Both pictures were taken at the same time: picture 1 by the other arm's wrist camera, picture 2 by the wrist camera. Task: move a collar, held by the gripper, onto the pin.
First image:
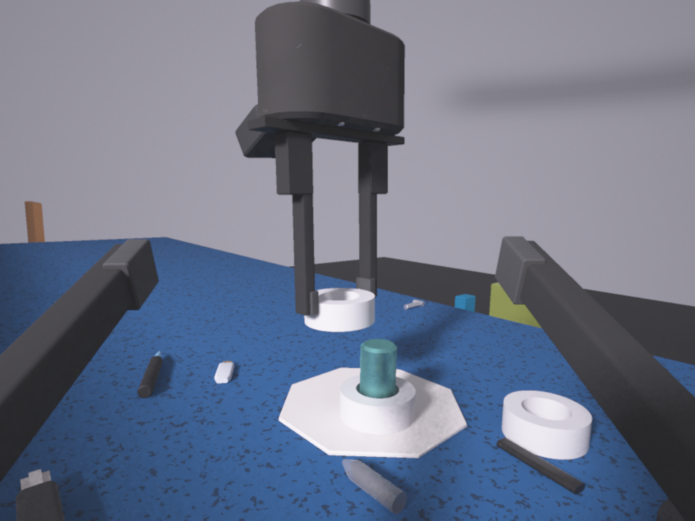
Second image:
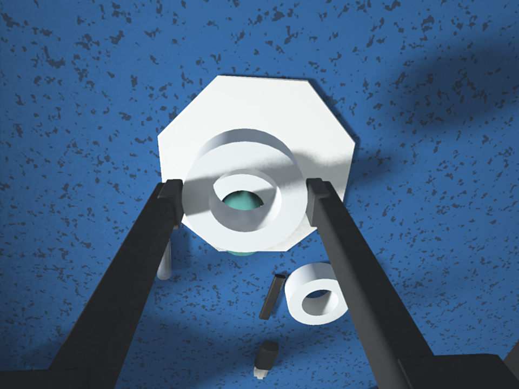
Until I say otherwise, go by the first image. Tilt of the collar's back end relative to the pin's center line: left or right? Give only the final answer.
left

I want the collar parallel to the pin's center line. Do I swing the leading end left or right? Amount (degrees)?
1.5° left

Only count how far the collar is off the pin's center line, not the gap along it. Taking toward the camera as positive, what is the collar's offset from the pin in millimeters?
-27.3 mm

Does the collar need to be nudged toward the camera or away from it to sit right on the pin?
Toward it

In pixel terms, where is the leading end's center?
[339, 320]

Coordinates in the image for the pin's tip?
[378, 343]

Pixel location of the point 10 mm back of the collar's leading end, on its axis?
[339, 307]

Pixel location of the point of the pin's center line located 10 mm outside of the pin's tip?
[379, 329]

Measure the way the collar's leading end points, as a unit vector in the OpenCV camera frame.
[0.01, 0.99, 0.15]

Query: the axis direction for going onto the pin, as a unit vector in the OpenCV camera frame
[-0.02, 0.99, 0.14]

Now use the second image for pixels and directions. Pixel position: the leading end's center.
[245, 182]

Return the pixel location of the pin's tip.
[243, 240]

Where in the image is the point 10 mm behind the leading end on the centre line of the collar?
[245, 192]

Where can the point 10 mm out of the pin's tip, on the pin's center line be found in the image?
[243, 252]

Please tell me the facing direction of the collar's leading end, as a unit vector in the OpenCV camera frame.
[-0.05, -0.46, 0.89]

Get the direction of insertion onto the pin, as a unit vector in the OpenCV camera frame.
[-0.07, -0.47, 0.88]

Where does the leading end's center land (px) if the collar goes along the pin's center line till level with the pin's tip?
[244, 175]

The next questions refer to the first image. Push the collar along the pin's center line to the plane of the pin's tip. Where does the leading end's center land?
[339, 330]

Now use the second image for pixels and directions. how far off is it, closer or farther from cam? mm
closer, 38.9 mm

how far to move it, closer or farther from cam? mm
farther, 38.9 mm
